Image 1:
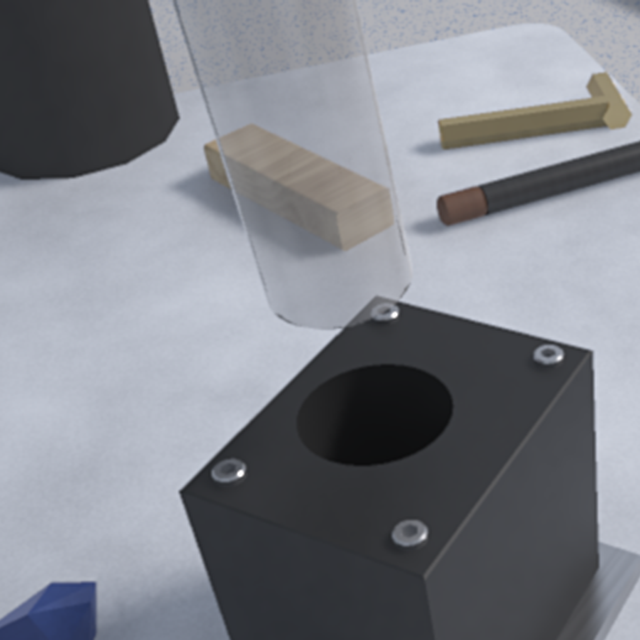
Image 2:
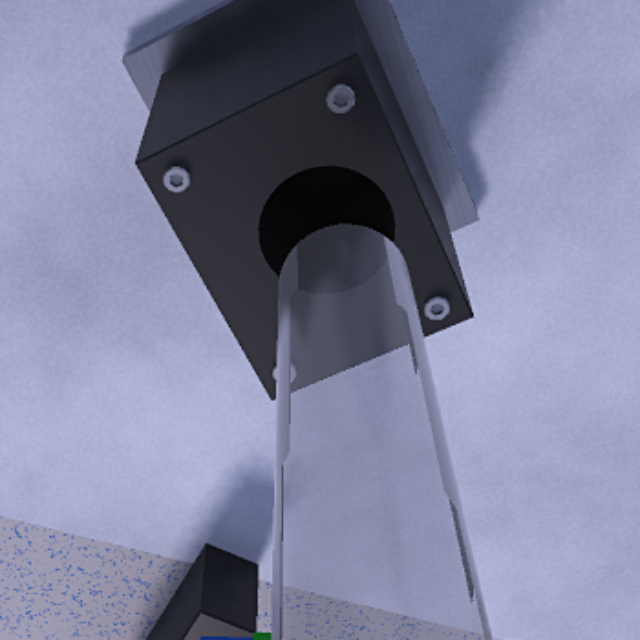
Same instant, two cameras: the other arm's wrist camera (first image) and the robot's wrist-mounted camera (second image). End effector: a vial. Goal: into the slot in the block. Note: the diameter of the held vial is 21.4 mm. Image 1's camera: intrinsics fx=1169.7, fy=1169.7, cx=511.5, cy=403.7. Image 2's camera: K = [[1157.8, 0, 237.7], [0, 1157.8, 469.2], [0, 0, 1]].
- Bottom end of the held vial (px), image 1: (341, 287)
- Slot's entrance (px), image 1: (375, 412)
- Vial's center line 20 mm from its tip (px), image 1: (309, 167)
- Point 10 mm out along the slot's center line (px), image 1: (365, 362)
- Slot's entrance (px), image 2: (326, 232)
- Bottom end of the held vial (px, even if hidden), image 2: (343, 284)
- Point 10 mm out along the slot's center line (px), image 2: (328, 255)
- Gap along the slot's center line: 22.7 mm
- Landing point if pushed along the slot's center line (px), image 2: (338, 228)
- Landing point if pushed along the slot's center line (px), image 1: (364, 407)
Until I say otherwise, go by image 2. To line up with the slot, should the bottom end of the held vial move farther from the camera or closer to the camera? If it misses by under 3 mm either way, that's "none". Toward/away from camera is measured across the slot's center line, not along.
none
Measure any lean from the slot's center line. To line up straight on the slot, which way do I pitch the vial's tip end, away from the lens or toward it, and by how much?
Toward the lens, 3°
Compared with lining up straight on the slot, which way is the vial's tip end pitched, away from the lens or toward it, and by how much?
Away from the lens, 3°
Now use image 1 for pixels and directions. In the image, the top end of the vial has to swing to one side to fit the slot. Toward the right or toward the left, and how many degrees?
Toward the right, 3°
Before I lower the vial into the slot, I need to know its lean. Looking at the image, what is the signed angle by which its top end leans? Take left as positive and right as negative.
3°
